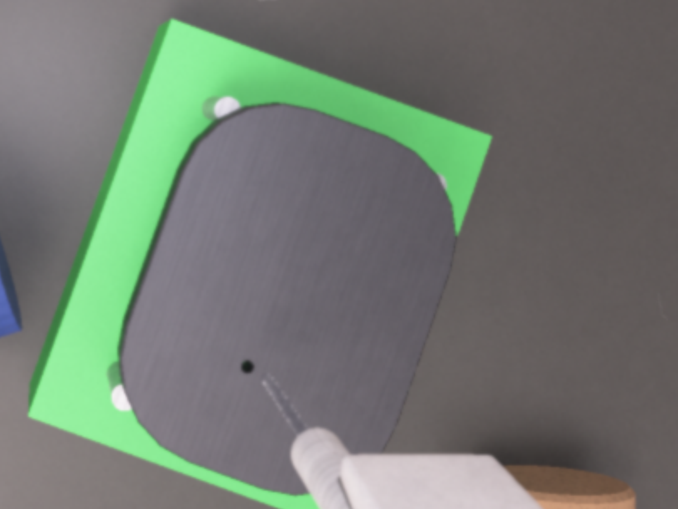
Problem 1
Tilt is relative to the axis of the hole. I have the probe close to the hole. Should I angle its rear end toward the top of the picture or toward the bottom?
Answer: Top

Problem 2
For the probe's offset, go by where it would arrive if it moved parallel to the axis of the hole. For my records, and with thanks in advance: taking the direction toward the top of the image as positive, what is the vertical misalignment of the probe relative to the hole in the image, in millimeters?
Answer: +1 mm

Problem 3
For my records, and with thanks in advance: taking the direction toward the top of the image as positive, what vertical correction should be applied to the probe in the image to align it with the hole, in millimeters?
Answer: -1 mm

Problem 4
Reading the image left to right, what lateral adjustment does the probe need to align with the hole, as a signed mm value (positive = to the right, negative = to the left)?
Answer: -1 mm

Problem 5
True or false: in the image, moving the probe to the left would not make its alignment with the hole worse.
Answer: True

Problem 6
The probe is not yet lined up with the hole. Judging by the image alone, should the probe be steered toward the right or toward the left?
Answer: Toward the left
